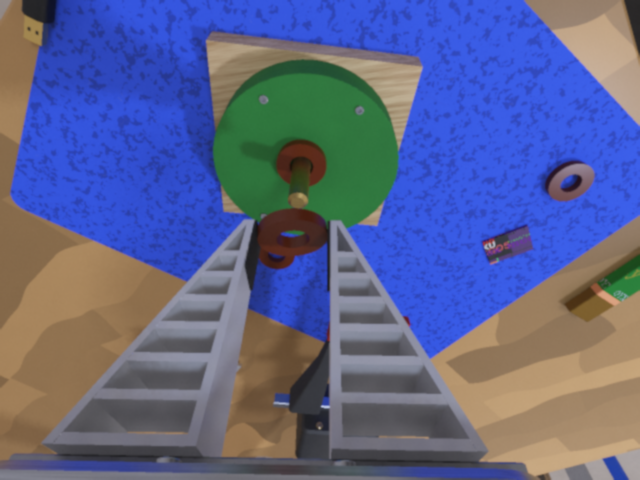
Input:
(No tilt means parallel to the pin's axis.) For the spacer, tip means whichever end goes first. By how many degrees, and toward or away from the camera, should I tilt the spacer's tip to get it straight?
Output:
15 degrees, away from the camera.
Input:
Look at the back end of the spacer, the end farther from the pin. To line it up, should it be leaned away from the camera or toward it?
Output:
Toward it
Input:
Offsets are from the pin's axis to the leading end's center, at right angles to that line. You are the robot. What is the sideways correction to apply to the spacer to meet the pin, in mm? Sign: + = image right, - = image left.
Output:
+1 mm
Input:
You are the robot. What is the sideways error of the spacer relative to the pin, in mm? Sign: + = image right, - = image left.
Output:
-1 mm
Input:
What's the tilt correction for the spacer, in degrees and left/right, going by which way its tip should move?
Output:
8° right
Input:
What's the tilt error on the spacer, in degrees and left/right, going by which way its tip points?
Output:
8° left
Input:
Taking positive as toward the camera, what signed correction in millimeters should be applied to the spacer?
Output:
-12 mm
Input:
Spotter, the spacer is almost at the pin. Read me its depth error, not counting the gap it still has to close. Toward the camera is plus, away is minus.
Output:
+12 mm
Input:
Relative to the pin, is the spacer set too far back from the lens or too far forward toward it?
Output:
Too far forward toward the lens, 12 mm.
